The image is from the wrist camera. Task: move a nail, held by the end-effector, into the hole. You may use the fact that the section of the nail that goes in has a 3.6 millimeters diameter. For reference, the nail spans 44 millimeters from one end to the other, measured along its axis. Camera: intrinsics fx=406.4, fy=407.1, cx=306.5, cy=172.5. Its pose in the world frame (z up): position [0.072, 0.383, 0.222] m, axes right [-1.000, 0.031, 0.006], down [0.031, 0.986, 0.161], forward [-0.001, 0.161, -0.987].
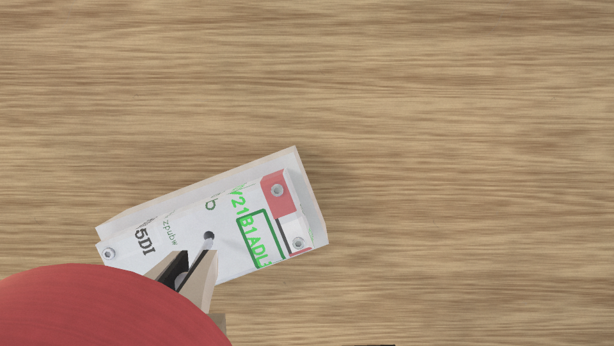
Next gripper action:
Tilt the nail's back end 3° left, pivoting on its tip. Move the nail 1.8 mm left. Then push it straight in.
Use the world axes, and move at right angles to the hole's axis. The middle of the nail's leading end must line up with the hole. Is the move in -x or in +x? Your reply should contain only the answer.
+x
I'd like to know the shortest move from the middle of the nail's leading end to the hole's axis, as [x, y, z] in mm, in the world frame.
[1.8, 0.3, 0.0]
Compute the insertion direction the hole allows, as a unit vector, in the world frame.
[0.00, 0.00, -1.00]
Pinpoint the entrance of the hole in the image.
[208, 236]
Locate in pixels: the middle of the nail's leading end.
[211, 238]
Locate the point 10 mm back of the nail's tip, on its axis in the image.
[206, 246]
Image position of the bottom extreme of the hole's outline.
[209, 241]
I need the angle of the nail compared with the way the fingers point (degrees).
3°
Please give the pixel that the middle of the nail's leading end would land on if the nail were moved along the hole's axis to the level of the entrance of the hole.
[212, 235]
